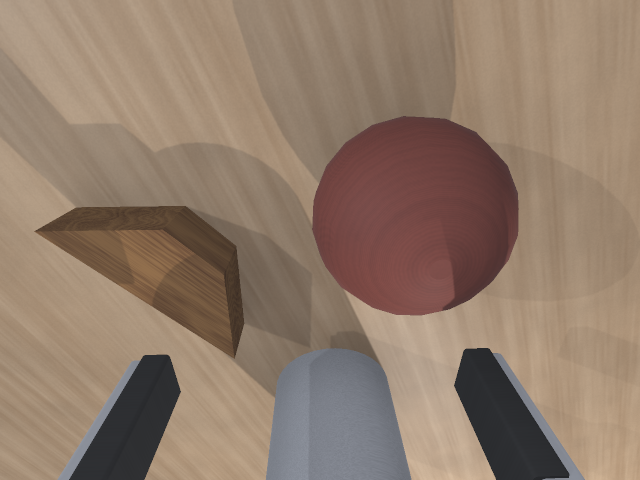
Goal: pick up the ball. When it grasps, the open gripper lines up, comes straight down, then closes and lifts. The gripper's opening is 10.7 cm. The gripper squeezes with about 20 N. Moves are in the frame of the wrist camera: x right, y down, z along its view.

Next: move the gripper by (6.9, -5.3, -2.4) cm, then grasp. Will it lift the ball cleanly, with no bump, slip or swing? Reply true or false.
false

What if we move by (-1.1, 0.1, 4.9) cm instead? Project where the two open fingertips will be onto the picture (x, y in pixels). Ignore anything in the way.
(196, 336) and (397, 332)
